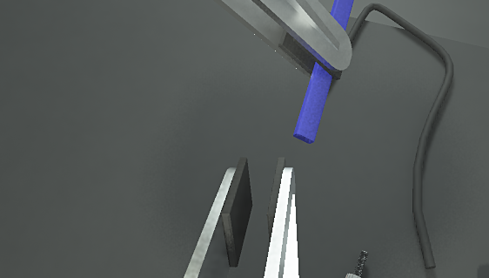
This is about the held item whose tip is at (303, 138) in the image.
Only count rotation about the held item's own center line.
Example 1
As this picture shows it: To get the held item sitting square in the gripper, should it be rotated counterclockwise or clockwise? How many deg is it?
18.1 degrees clockwise
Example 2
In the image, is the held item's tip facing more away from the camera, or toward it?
Toward
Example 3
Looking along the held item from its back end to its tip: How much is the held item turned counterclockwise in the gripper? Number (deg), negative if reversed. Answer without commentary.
-18.1
